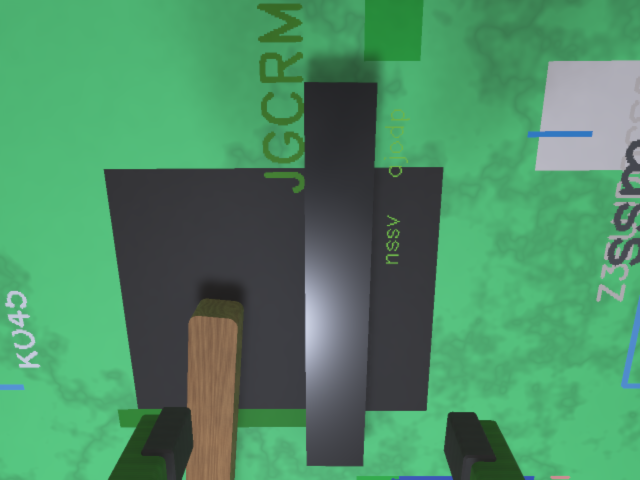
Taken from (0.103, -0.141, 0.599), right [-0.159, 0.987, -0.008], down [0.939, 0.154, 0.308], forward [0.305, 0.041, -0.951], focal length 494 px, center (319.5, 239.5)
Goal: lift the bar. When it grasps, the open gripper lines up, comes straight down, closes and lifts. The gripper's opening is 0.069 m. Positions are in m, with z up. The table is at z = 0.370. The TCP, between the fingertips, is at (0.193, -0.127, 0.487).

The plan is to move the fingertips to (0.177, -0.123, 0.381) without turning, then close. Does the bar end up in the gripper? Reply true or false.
true
